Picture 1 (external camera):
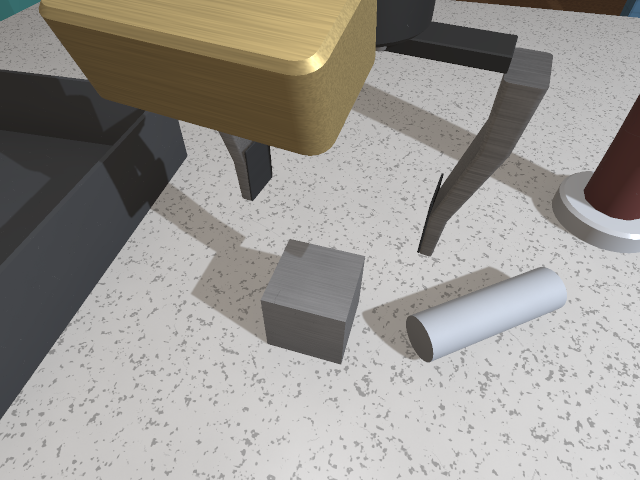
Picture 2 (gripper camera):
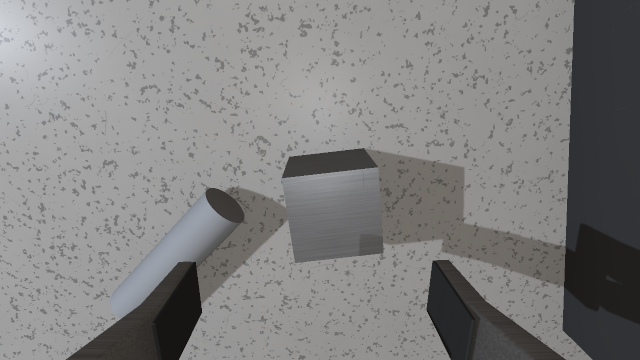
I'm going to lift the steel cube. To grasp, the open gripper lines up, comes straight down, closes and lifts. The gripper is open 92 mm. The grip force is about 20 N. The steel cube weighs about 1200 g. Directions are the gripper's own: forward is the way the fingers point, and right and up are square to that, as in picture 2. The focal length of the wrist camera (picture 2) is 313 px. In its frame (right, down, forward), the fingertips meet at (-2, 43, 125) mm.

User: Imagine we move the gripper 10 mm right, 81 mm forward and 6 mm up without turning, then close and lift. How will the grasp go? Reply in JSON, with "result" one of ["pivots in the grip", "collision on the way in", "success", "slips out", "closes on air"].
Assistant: {"result": "success"}

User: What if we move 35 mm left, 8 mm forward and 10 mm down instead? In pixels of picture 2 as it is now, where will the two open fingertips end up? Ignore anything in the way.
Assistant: (126, 297) and (339, 295)

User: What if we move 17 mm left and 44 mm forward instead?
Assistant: (195, 236) and (368, 235)

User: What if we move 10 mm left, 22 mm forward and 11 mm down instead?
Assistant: (196, 278) and (389, 277)

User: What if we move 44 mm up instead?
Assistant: (185, 183) and (441, 182)
